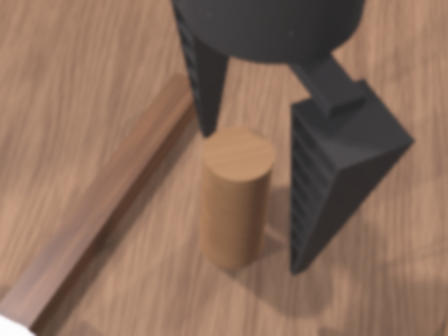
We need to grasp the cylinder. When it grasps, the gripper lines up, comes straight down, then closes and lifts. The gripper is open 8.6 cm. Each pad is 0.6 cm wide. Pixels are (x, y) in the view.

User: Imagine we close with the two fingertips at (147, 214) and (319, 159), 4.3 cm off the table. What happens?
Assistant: It's held firmly, and lifts cleanly.
